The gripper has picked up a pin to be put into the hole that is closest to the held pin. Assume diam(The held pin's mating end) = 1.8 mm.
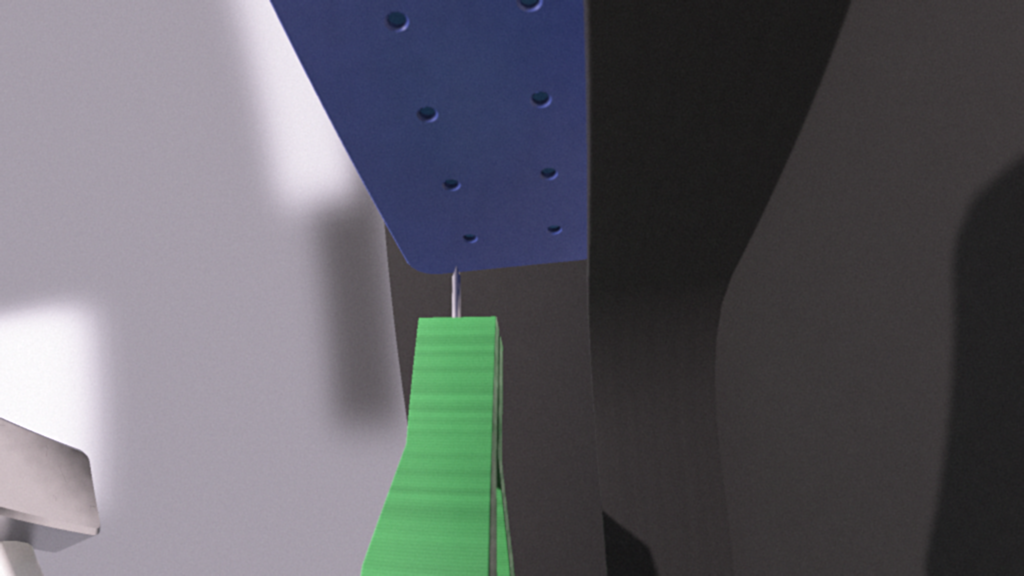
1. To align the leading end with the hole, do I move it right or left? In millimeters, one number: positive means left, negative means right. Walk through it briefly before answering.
Leading end at x=456, y=266, hole at x=469, y=238
Gap along the axis ≈ 6.9 mm
Pushed straight in, it lands at x=457, y=241
Its miss has a component of 12.6 px left
Scale that way ≈ 4.22 px/mm
Offset = 12.6 / 4.22 = 3.0 mm
Final answer: -3.0
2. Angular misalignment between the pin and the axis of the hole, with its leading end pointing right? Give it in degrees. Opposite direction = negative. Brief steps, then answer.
Leading end at x=456, y=266
10 mm back along its center line: x=456, y=305
If it were straight, that would be at x=456, y=305
The difference has a component of 0.0 px right
At about 4.51 px/mm, that's 0.0 / 4.51 = 0.0 mm
Its back end leans asin(0.0 / 10) = 0° that way
Final answer: 0
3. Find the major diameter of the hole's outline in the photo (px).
12
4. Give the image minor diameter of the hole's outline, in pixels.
7
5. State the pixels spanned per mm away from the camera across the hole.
2.4
